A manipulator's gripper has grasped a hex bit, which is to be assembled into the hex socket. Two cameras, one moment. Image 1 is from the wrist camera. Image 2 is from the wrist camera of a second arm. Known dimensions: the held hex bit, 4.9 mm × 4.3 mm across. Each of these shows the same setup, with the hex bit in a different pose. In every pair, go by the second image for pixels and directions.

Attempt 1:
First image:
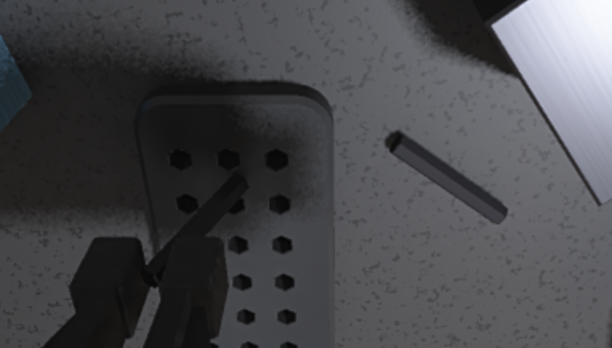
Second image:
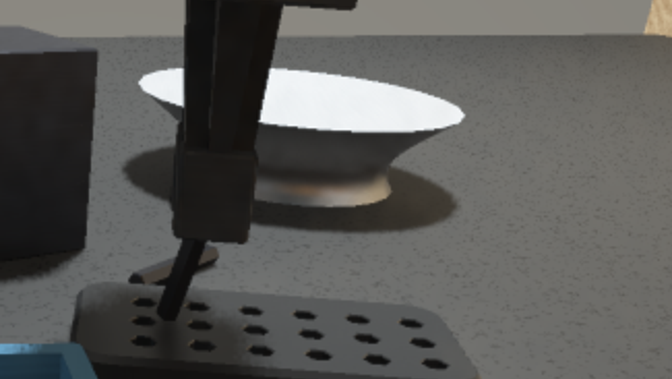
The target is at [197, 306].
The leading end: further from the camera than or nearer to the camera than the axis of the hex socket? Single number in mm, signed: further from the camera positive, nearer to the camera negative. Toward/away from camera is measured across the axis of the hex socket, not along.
-8.2

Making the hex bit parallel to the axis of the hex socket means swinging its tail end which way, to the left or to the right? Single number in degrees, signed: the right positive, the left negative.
-11

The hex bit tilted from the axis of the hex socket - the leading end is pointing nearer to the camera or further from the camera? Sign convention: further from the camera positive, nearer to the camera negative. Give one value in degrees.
26
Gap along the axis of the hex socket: 1.0 mm

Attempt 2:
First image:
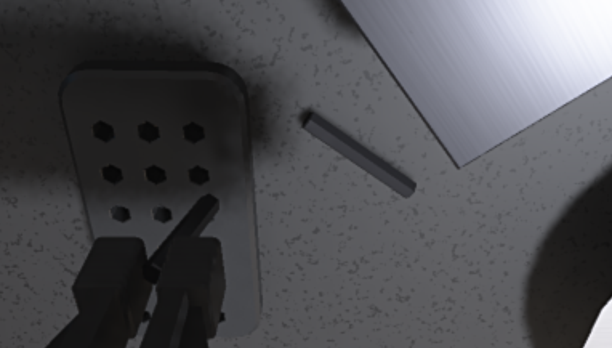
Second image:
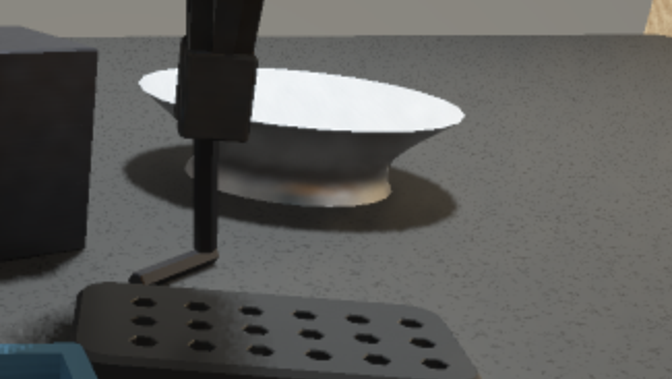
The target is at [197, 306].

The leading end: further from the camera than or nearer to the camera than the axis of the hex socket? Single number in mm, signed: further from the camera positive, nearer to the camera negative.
4.3

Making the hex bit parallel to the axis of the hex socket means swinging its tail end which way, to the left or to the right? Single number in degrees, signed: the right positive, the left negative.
5

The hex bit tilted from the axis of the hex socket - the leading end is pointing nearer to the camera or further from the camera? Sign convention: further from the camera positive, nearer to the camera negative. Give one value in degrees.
11
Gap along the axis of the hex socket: 10.8 mm

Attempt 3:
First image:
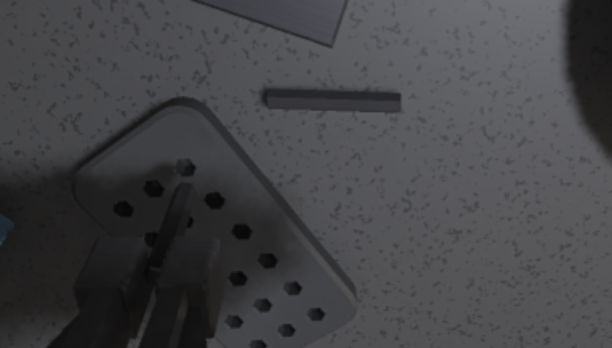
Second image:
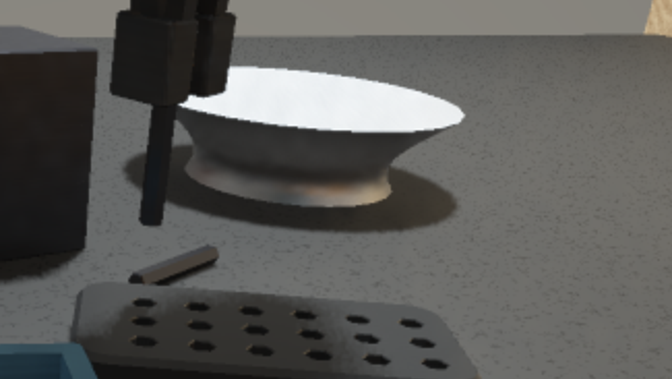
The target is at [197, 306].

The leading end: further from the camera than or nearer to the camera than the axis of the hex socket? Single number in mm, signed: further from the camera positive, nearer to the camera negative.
3.3

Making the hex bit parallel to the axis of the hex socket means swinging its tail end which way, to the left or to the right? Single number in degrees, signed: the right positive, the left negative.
-2

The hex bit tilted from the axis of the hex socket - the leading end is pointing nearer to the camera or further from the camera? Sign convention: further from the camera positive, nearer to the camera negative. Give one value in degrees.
2
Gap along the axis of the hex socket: 15.3 mm

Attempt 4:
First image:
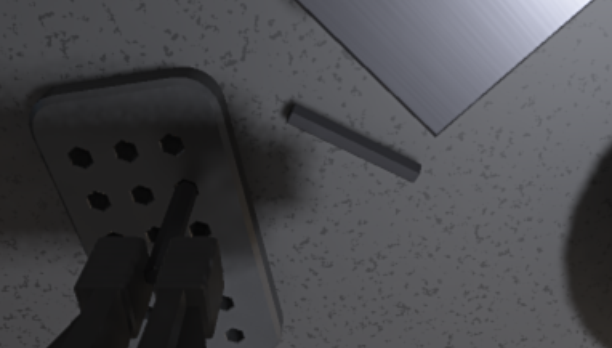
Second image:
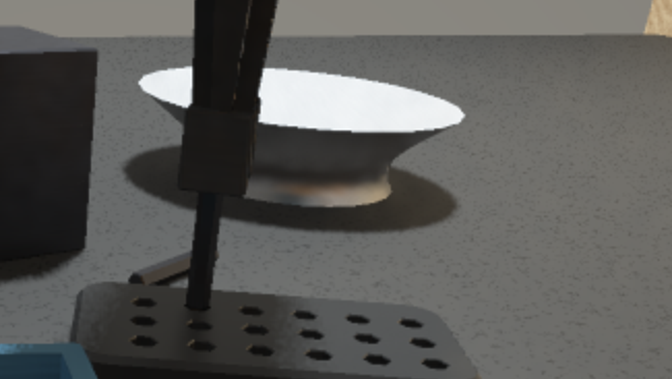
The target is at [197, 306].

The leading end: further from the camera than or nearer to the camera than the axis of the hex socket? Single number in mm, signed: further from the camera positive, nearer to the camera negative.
0.1

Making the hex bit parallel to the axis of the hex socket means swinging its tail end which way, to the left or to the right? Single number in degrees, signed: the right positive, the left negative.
0

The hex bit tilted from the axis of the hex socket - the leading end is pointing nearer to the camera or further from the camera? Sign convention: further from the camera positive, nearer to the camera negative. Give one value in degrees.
0
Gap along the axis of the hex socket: 0.2 mm

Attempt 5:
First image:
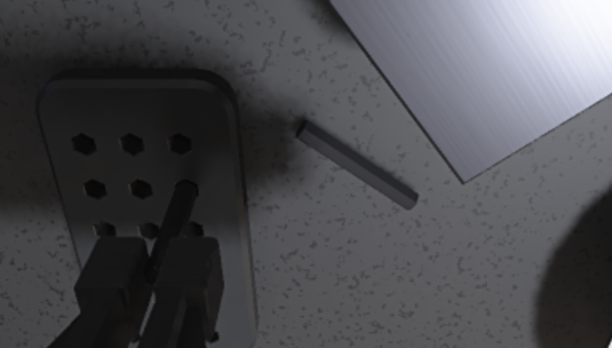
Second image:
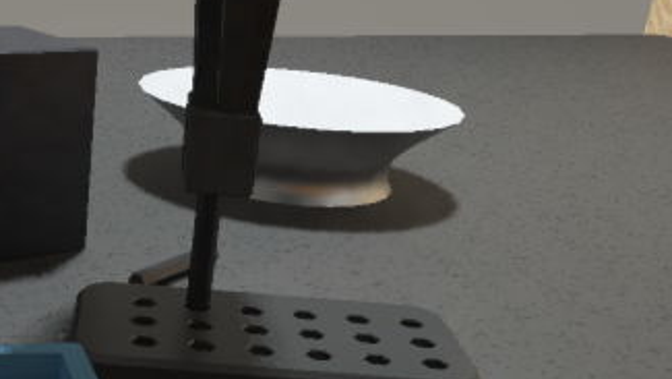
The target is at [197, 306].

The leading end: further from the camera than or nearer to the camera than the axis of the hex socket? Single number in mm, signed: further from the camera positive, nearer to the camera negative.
0.0

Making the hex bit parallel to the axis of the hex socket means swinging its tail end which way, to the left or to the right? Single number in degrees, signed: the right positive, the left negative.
0

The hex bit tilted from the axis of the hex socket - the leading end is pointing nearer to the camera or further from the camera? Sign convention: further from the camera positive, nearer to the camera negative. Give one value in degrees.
0
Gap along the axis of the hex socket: 0.2 mm

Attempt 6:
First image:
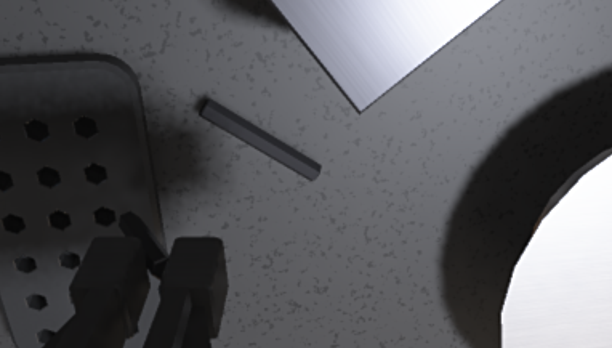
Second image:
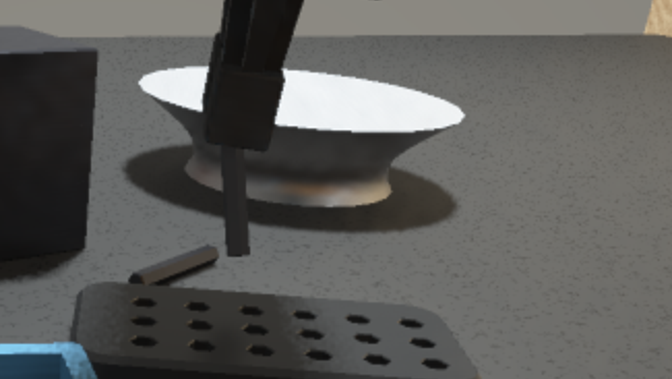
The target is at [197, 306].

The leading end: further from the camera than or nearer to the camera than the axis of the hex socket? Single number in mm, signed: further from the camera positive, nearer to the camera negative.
7.5

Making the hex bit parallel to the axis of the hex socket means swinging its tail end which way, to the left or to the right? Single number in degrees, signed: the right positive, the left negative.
10

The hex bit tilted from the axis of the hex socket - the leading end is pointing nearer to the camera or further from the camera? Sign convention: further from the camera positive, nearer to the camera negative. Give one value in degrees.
-17
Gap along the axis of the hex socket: 9.0 mm
